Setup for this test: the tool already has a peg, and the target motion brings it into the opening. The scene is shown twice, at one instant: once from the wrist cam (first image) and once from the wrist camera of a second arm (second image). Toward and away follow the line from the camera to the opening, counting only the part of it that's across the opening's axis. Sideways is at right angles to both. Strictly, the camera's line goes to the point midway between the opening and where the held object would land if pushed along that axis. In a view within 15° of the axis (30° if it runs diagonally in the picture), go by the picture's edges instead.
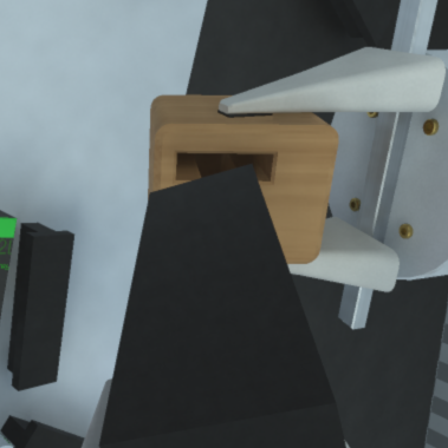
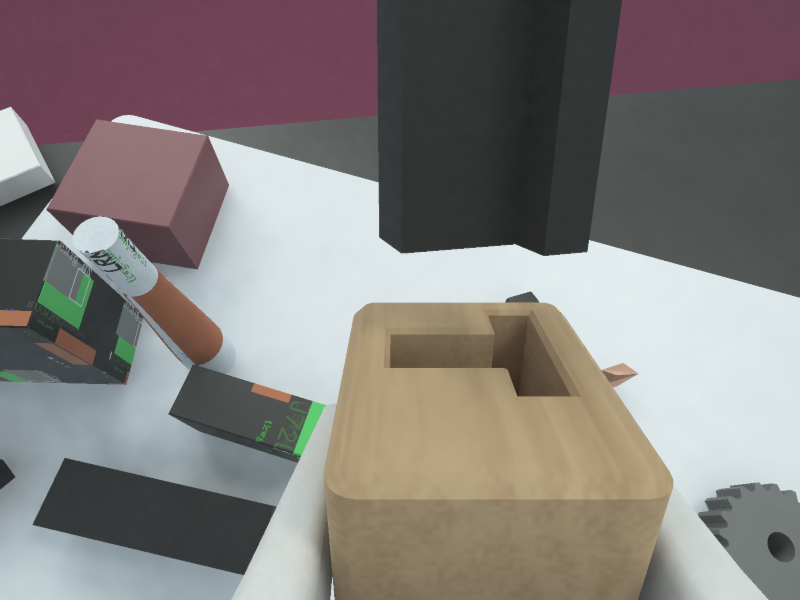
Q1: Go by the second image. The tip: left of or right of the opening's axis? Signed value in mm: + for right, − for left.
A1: -1
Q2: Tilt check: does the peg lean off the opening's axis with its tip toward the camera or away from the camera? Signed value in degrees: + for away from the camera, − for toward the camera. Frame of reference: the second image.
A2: -5.1
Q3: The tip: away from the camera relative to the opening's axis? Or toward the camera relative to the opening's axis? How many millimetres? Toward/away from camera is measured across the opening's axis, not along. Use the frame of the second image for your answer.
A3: 4 mm away
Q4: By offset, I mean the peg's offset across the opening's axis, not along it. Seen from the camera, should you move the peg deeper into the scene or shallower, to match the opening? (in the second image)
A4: Shallower
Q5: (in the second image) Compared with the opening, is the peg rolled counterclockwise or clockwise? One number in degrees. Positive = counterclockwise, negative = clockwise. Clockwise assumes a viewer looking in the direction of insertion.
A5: +19.0
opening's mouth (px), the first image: (221, 200)
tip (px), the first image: (213, 225)
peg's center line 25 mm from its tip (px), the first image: (217, 267)
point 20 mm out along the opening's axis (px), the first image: (232, 226)
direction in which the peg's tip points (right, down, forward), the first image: [0.11, -0.42, 0.90]
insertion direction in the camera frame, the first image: [0.02, -0.43, 0.90]
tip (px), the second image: (466, 239)
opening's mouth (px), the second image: (468, 346)
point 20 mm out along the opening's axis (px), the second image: (476, 232)
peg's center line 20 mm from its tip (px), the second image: (473, 107)
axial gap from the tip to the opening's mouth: 17 mm
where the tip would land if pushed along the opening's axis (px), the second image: (461, 333)
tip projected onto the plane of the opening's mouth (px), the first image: (205, 202)
